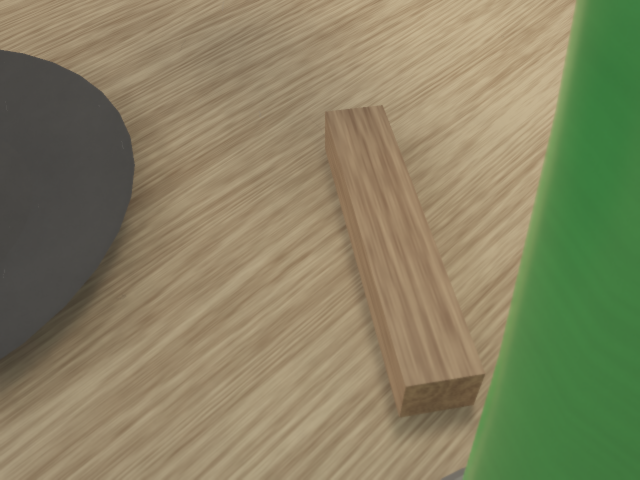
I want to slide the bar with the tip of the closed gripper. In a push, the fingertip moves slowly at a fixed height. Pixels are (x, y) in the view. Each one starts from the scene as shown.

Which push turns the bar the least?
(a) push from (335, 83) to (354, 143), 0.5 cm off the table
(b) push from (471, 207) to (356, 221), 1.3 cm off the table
(a)
